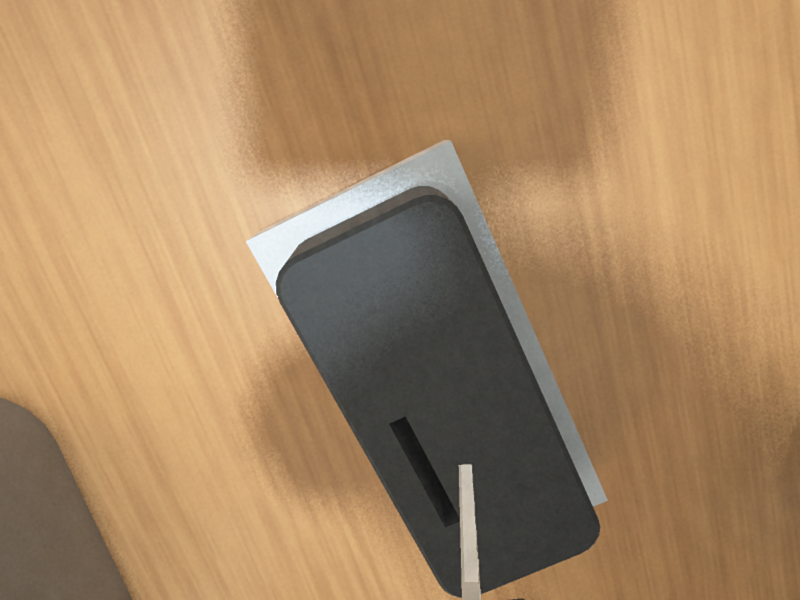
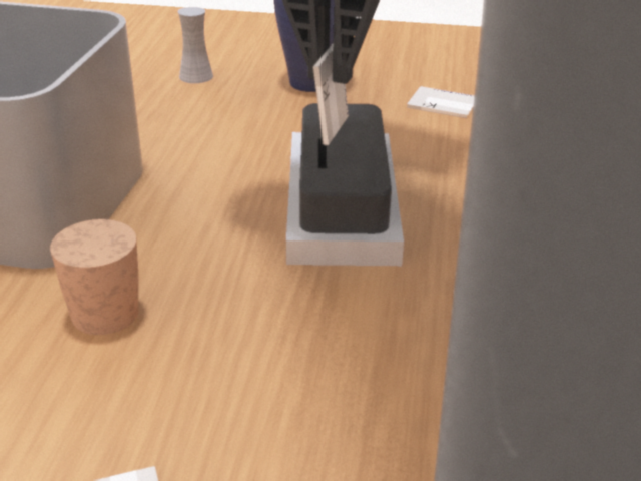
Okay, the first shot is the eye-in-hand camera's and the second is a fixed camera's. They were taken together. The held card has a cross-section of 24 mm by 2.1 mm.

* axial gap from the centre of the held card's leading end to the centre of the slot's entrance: 12.5 mm
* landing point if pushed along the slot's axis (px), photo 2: (335, 158)
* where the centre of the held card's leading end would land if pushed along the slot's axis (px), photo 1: (459, 480)
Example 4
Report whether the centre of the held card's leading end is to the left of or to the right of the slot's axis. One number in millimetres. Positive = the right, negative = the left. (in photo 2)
5.2
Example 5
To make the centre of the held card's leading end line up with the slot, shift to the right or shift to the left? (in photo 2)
left
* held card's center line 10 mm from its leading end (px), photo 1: (471, 569)
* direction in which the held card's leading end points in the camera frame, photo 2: [0.12, 0.82, 0.56]
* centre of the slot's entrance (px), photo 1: (426, 473)
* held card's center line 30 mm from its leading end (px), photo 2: (327, 57)
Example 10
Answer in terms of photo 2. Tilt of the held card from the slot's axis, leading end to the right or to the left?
right
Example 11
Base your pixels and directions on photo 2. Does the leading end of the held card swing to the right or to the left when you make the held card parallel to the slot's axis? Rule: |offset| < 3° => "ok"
left
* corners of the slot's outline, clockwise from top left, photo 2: (318, 138), (326, 138), (326, 168), (318, 168)
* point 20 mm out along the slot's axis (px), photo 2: (323, 107)
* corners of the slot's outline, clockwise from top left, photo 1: (388, 423), (405, 416), (461, 520), (445, 527)
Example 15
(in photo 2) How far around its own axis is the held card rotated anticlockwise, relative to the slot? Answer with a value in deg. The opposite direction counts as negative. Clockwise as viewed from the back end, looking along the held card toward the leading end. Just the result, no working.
-20
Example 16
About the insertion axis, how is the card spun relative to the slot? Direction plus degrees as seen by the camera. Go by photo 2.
CW 20°
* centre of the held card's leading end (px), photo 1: (469, 523)
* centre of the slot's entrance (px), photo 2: (322, 153)
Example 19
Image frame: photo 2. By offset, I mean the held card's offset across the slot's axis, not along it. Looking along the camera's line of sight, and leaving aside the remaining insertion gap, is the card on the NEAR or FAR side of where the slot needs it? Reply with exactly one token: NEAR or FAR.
NEAR
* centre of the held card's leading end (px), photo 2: (336, 130)
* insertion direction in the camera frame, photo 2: [-0.01, 0.83, 0.56]
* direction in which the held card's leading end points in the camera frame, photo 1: [0.08, -0.34, 0.94]
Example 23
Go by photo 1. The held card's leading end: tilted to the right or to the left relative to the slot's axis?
right
